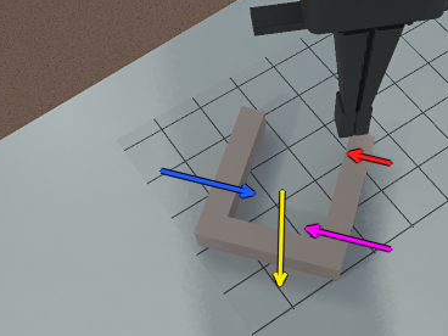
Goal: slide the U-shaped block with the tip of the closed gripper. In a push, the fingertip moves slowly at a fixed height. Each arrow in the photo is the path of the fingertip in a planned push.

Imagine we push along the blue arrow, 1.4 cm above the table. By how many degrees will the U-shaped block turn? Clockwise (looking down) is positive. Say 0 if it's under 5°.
0
